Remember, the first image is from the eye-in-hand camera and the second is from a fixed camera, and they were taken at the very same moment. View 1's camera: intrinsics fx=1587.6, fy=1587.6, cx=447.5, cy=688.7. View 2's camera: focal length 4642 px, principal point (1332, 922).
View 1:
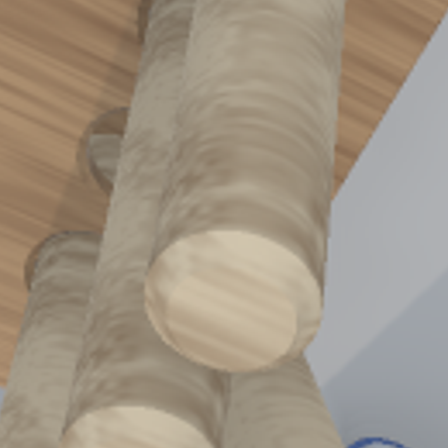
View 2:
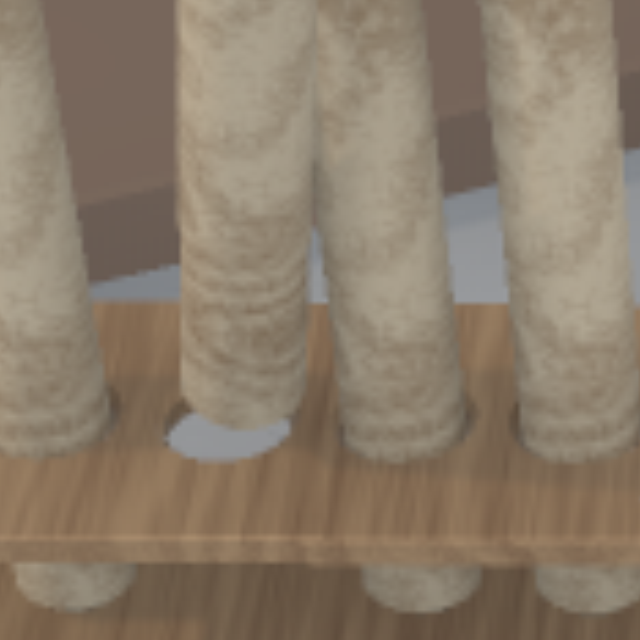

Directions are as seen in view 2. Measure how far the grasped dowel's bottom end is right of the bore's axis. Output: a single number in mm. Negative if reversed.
2.0
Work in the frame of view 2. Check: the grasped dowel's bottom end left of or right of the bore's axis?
right
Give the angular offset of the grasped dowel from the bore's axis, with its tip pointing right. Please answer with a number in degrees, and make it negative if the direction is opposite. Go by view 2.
-5
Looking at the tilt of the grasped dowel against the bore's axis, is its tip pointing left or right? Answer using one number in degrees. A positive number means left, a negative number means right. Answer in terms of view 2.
5
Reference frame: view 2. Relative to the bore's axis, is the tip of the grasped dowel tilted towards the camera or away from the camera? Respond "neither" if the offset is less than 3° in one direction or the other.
away
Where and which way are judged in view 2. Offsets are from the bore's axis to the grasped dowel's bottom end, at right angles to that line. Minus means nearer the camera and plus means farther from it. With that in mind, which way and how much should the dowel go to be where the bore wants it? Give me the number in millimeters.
+2.8 mm
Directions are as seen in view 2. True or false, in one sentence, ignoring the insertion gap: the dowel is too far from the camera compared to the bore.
False, it is not too far from the camera.
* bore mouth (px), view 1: (145, 167)
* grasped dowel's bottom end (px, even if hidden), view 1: (169, 188)
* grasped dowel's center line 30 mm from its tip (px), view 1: (240, 369)
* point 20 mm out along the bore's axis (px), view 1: (122, 285)
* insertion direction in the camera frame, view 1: [0.00, -0.80, 0.61]
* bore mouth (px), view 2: (226, 415)
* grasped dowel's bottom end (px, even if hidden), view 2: (243, 388)
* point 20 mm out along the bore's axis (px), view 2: (202, 254)
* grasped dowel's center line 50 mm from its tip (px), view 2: (247, 70)
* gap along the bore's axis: 5.2 mm
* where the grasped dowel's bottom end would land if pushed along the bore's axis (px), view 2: (249, 430)
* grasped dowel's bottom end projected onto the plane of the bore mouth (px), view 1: (174, 158)
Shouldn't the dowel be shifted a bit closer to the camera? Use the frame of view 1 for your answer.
No
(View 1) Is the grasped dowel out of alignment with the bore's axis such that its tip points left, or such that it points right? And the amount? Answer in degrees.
left, 18°
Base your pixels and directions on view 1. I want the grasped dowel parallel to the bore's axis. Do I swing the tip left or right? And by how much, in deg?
right, 18°
